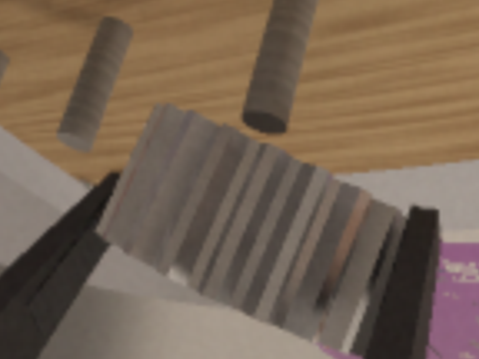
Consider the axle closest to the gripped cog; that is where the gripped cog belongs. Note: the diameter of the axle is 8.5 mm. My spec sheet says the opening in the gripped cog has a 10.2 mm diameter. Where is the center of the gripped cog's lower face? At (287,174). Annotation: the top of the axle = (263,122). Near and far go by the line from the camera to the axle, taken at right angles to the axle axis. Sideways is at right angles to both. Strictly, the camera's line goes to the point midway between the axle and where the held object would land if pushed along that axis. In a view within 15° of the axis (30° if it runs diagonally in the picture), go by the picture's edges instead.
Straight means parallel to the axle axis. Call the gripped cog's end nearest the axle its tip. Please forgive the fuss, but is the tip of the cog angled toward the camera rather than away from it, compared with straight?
Yes
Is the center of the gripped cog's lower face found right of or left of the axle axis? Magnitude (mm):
Right, 5.9 mm
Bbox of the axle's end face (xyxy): [240, 110, 287, 134]
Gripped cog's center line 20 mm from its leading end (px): (241,281)
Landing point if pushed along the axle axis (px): (296,131)
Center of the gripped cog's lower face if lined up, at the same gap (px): (253,165)
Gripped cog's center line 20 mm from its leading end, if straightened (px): (265,286)
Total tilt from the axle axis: 19°
